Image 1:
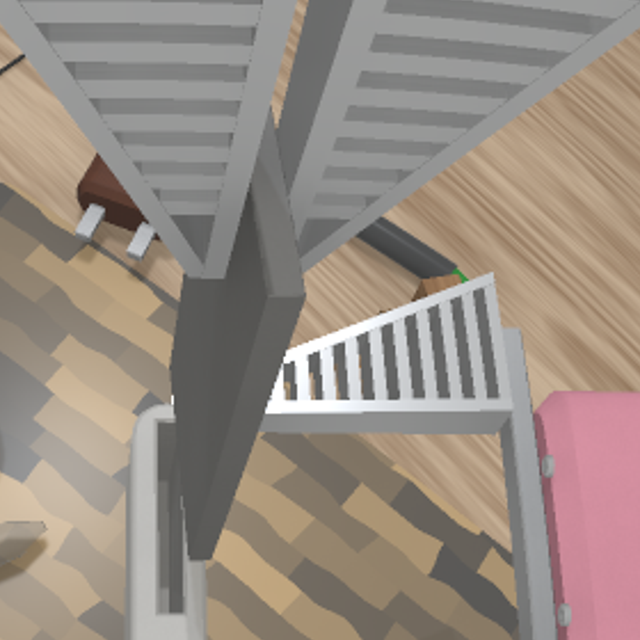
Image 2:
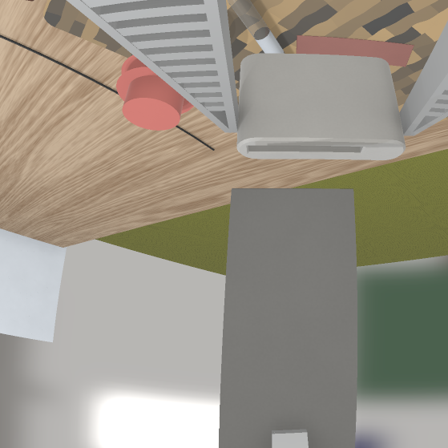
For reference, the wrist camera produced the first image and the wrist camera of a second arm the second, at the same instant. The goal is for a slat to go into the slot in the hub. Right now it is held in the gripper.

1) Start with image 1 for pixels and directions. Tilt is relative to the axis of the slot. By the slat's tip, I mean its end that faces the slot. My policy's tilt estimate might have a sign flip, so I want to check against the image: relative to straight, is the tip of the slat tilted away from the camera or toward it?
The tip is tilted toward the camera.
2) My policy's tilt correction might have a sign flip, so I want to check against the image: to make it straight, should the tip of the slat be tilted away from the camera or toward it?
The tip should be tilted away from the camera.
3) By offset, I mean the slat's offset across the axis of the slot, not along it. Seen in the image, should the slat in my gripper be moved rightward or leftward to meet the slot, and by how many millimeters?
Leftward, 1.1 mm
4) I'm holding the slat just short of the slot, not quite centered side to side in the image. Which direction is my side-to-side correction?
Leftward.
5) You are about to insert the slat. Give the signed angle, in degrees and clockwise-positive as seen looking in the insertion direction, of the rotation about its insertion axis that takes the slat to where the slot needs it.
+4°
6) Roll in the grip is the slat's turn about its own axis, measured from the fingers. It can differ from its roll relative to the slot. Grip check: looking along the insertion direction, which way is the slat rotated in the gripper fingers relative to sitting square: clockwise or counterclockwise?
Counterclockwise
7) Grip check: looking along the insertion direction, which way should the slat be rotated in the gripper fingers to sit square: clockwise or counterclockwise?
Clockwise
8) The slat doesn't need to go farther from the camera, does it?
No, it doesn't.
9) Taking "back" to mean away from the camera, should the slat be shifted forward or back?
forward
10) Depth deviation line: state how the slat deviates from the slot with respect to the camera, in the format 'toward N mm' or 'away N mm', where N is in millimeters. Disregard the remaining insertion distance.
away 6.2 mm
